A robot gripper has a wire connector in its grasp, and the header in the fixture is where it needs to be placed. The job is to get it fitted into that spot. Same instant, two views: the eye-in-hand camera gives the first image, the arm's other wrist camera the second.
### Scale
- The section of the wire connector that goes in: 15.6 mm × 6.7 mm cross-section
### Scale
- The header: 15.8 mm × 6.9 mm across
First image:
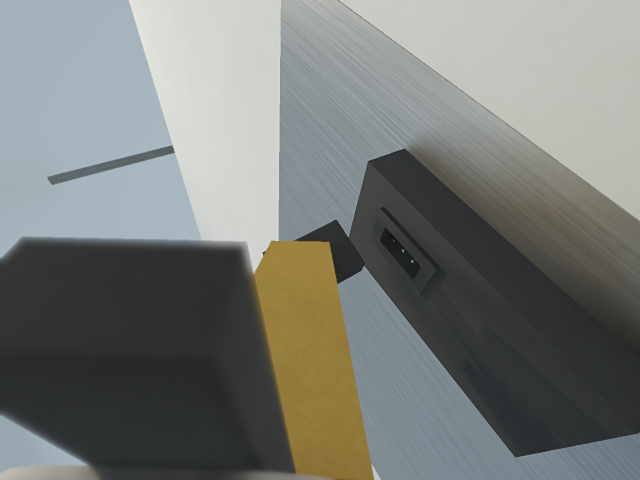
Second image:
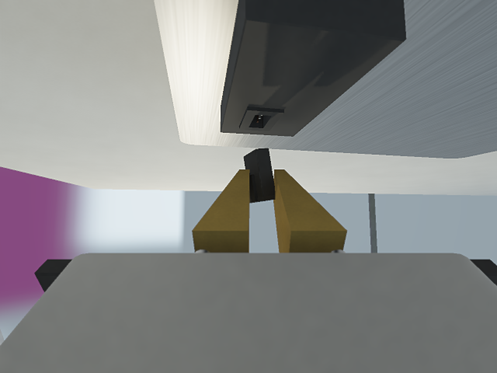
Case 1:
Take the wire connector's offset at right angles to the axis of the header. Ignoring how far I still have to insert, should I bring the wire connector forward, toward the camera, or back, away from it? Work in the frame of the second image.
I should bring it forward.

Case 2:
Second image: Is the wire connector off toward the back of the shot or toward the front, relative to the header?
Toward the back

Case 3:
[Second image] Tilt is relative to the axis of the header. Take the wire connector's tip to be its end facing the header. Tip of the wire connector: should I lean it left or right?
Right.

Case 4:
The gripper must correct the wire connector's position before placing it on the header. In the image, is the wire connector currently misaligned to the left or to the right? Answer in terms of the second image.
To the left

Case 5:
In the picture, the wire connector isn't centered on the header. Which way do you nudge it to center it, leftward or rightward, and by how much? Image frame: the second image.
Rightward, 1.9 mm

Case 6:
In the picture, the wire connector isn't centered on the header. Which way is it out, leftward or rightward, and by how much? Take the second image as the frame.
Leftward, 1.9 mm

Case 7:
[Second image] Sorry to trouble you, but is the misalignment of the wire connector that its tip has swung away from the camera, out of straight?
No
